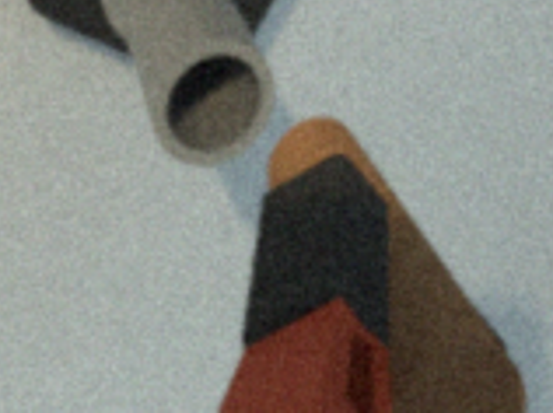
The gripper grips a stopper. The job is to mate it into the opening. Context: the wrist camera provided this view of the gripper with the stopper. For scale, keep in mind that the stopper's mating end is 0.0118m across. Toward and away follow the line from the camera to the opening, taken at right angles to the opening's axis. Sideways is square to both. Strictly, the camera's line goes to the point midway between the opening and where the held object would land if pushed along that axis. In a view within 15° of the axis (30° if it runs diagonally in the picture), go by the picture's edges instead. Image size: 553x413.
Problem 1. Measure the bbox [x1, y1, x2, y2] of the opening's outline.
[166, 54, 261, 151]

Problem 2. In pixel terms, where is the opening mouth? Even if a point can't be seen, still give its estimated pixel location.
(214, 103)

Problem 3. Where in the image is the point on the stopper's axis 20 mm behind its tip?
(372, 272)

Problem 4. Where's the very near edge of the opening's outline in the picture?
(195, 62)

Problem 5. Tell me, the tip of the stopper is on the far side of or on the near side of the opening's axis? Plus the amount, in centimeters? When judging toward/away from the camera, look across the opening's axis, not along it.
Far side, 0.54 cm

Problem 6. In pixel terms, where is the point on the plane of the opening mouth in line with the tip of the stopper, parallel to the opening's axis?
(281, 106)

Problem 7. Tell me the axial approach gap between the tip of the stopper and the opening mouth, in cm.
1.44 cm

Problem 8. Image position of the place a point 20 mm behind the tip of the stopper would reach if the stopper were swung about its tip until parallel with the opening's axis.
(372, 272)

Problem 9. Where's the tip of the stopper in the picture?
(313, 165)
